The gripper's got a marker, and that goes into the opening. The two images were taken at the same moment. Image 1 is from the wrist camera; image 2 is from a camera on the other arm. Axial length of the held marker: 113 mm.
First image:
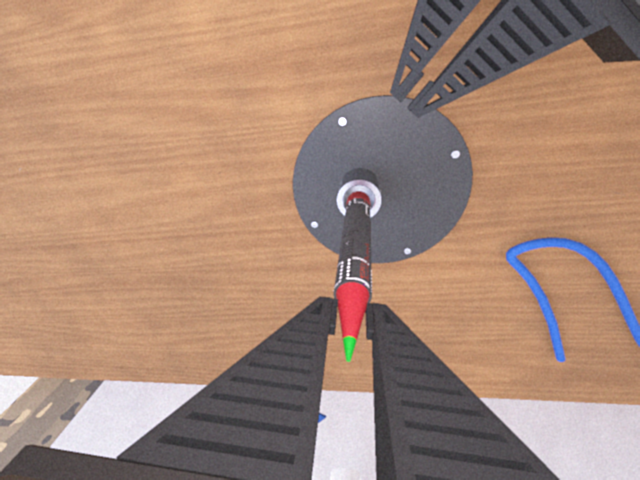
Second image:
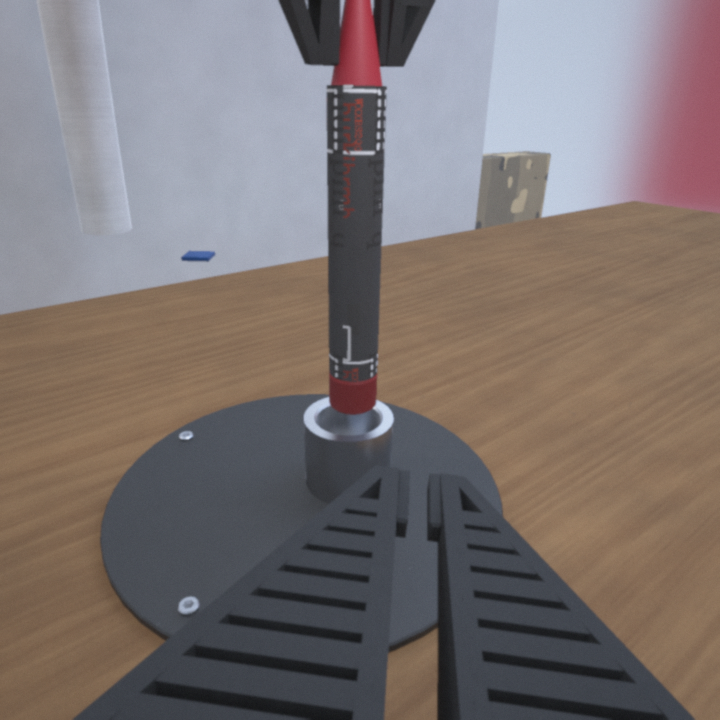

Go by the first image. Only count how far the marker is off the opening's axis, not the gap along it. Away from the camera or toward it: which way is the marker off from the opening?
toward
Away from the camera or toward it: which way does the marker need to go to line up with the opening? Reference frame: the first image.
away
